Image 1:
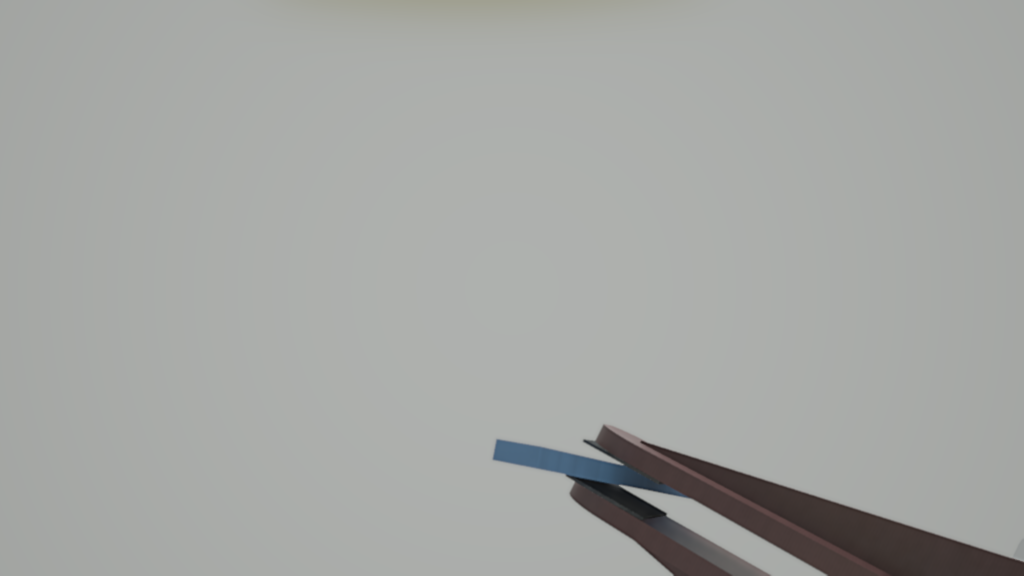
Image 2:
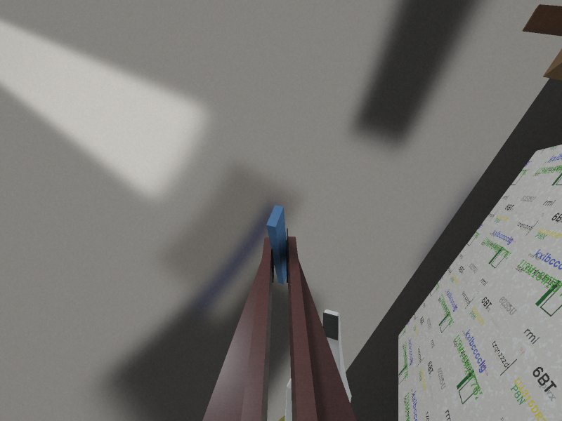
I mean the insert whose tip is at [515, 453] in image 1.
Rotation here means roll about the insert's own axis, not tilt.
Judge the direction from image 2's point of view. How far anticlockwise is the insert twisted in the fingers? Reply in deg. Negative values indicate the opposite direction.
-18.2

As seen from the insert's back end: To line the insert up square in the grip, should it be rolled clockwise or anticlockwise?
anticlockwise

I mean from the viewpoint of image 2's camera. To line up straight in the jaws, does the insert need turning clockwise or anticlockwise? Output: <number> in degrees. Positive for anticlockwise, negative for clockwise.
18.2
